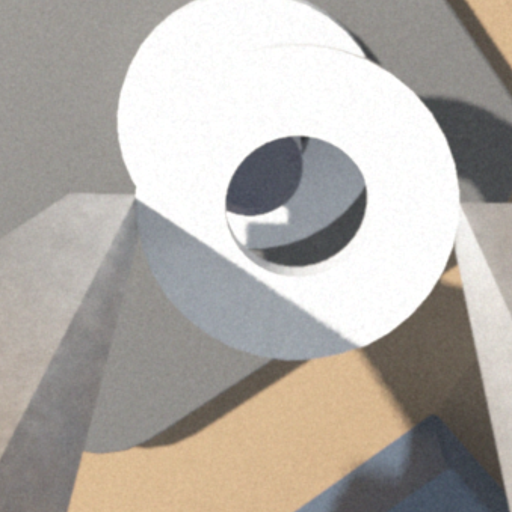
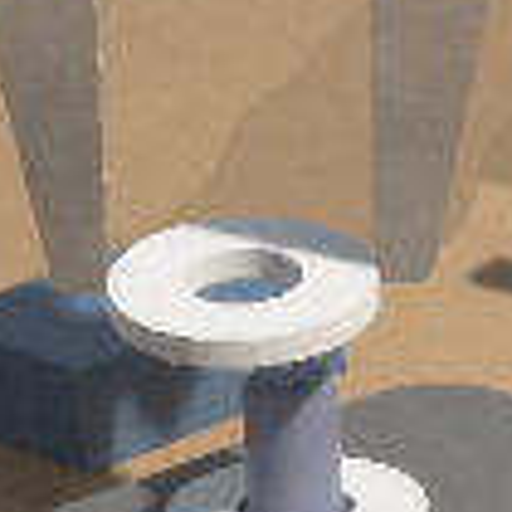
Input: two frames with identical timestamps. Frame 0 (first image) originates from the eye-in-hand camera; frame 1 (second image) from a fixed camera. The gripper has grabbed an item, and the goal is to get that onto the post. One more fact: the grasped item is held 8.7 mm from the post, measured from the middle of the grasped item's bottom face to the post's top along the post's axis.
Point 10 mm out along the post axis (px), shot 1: (249, 200)
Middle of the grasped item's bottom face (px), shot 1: (296, 198)
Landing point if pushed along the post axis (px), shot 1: (294, 173)
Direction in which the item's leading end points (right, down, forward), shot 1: [-0.02, -0.21, 0.98]
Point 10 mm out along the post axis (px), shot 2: (284, 293)
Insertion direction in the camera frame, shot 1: [-0.02, -0.32, 0.95]
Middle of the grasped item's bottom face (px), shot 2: (244, 305)
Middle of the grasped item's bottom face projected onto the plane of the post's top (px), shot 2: (248, 370)
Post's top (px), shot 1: (249, 171)
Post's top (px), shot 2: (288, 368)
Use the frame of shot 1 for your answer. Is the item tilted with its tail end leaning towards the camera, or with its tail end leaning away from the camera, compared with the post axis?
Towards
